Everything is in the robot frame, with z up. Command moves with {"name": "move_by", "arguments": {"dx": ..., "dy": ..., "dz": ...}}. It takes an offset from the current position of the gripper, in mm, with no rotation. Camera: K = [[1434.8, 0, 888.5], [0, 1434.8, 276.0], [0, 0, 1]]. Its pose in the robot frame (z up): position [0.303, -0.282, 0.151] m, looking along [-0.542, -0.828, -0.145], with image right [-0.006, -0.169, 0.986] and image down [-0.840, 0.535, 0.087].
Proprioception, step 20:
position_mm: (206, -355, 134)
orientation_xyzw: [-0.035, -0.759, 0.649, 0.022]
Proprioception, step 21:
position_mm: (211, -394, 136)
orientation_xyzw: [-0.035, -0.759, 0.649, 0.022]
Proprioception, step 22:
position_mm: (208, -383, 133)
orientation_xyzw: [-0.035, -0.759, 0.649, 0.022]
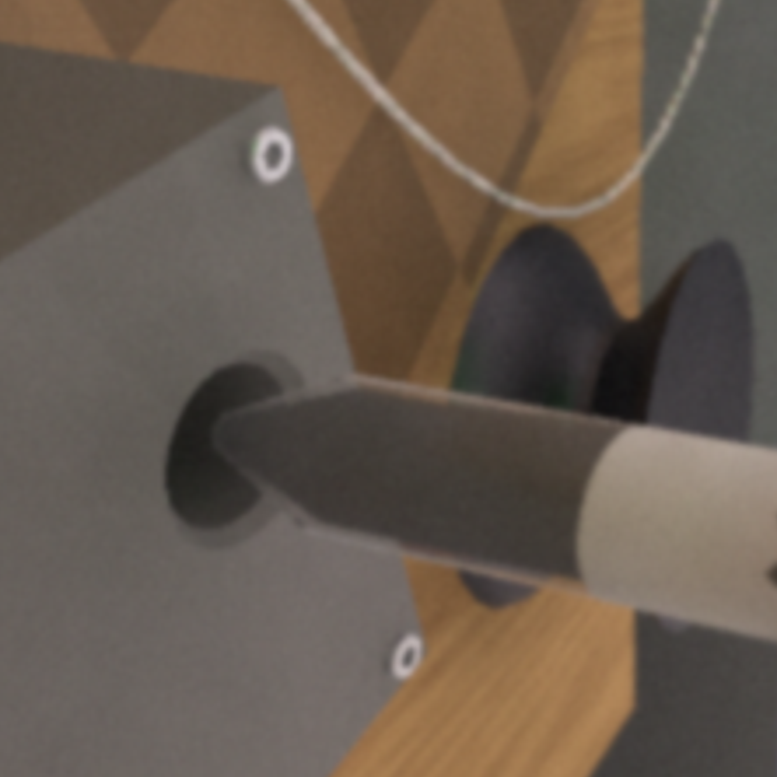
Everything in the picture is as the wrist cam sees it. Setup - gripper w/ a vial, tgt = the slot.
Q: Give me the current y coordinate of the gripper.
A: -383 mm

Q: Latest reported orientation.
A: [-0.035, -0.759, 0.649, 0.022]

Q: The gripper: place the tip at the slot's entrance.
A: {"name": "move_by", "arguments": {"dx": -4, "dy": -2, "dz": 0}}
